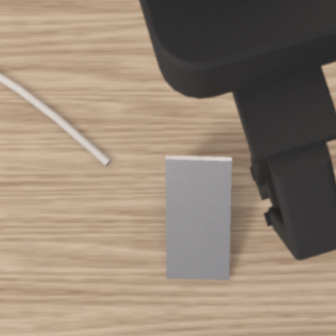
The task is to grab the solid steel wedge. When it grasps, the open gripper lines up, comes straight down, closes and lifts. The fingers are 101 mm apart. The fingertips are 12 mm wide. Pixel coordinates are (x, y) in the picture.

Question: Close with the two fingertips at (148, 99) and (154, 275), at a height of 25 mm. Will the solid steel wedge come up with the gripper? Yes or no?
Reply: No
